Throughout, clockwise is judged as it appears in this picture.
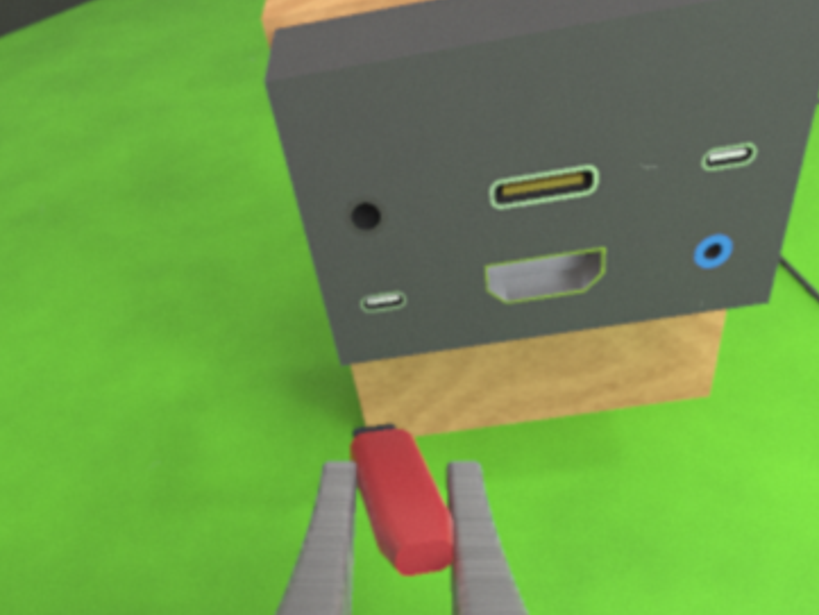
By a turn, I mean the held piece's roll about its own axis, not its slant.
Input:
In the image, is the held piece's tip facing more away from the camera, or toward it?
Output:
away
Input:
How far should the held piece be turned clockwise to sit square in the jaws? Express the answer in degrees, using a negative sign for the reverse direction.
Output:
+1.4
